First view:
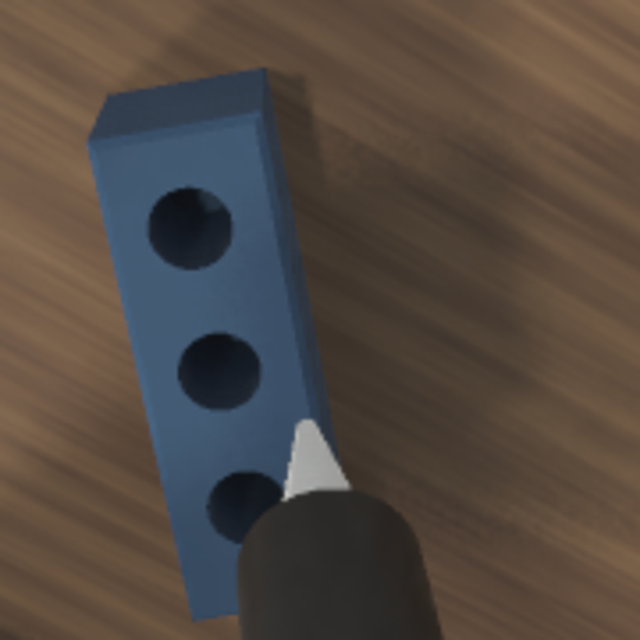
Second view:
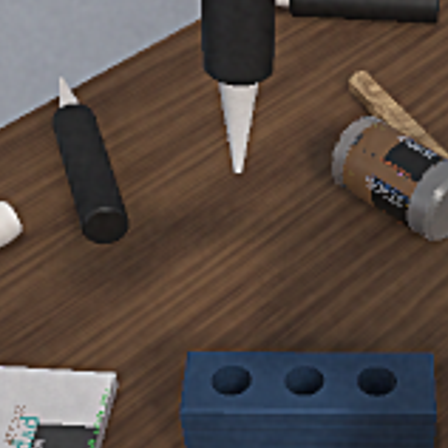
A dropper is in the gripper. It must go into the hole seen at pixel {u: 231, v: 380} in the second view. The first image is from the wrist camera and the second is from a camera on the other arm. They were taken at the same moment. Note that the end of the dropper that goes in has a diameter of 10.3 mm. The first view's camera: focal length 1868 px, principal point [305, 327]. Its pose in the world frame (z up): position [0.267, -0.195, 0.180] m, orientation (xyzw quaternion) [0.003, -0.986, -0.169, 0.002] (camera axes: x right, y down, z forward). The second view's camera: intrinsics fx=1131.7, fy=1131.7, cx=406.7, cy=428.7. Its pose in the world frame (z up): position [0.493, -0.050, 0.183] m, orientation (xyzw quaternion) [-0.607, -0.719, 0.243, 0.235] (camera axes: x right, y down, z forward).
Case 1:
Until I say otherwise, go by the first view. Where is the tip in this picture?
[306, 428]
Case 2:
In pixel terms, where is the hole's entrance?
[190, 229]
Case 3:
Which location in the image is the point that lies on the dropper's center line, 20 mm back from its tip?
[321, 520]
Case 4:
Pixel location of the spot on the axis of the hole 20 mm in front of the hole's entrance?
[181, 273]
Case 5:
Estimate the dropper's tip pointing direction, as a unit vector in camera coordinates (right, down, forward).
[-0.07, -0.39, 0.92]
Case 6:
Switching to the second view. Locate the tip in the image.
[238, 170]
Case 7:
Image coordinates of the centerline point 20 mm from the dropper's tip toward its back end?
[238, 101]
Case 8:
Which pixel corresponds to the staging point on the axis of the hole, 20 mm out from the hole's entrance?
[226, 332]
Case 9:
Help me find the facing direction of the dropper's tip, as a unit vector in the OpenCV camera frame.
[-0.11, 0.67, 0.73]
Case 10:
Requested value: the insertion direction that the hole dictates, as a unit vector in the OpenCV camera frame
[-0.04, 0.63, 0.77]
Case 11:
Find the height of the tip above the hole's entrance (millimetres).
63.9
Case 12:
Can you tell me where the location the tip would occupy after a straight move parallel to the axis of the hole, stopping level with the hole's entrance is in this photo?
[253, 343]
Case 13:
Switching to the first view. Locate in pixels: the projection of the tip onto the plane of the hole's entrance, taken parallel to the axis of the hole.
[305, 248]
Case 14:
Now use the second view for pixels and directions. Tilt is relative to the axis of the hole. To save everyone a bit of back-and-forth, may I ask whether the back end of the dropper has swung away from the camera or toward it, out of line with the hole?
Away
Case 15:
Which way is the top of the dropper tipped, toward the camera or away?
away
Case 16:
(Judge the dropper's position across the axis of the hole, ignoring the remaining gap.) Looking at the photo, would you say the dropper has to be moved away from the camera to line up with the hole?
No
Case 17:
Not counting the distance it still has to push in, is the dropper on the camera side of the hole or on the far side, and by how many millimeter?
On the far side, 14.1 mm.
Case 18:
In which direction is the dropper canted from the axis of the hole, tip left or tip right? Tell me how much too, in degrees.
4° left
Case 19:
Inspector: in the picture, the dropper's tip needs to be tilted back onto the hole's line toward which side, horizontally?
Right
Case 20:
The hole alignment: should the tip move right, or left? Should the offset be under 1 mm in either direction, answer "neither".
Left
